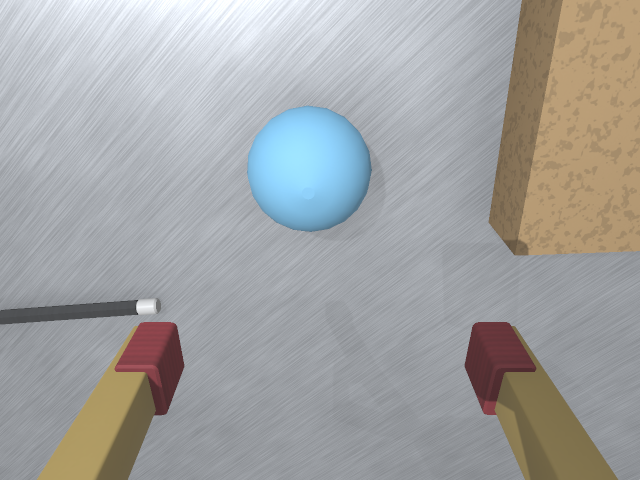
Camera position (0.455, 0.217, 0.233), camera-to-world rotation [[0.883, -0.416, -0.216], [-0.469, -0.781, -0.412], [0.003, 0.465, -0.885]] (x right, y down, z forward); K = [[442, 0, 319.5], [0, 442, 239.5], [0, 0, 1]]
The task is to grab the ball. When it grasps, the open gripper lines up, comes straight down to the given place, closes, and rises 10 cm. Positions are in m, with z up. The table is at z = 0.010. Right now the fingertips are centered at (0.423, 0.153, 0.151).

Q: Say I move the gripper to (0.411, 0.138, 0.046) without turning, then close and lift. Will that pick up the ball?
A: No.

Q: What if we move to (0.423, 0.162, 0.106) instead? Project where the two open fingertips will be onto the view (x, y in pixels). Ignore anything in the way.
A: (203, 233) and (417, 233)

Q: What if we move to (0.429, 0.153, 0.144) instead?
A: (211, 316) and (485, 316)

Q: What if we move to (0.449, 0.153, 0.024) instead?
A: (297, 147) and (440, 147)

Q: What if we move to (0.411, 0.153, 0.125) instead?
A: (174, 300) and (405, 300)

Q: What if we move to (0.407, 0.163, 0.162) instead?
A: (80, 374) and (398, 374)

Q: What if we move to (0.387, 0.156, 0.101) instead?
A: (133, 281) and (326, 281)
